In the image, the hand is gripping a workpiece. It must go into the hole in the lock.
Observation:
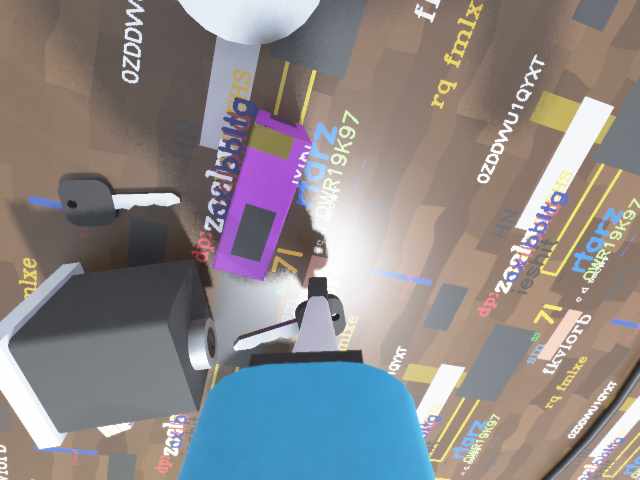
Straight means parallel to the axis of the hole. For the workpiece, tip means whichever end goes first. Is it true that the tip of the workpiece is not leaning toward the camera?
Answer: No

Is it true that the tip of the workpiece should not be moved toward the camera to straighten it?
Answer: Yes

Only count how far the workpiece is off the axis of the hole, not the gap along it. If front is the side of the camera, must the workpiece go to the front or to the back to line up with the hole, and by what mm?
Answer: To the back, 2.8 mm.

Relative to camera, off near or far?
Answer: Near

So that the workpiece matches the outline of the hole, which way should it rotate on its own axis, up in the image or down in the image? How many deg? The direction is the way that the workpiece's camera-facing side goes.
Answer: Can't tell exactly from this view: somewhere between 23° up and 5° down. A closer look or another angle would help.
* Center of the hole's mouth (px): (211, 342)
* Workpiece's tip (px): (234, 346)
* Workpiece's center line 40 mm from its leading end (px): (325, 317)
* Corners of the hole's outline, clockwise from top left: (210, 333), (213, 346), (212, 351), (208, 338)
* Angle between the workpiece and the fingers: 106°
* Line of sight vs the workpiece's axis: 84°
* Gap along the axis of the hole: 9.9 mm
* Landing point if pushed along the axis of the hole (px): (210, 350)
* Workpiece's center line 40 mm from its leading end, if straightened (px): (329, 332)
